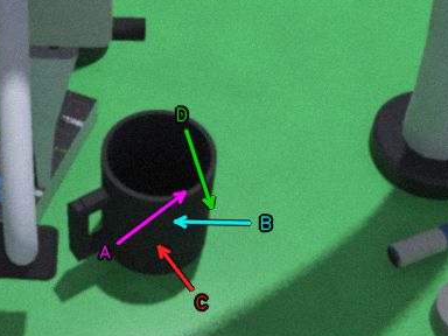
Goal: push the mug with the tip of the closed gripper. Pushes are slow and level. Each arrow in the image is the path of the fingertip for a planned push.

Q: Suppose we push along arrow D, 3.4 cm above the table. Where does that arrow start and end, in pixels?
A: From (186, 130) to (211, 207)

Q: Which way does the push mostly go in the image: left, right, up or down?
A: down

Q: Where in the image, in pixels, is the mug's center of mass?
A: (148, 202)

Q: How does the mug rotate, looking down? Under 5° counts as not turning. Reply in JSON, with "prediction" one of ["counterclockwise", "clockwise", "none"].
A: {"prediction": "clockwise"}
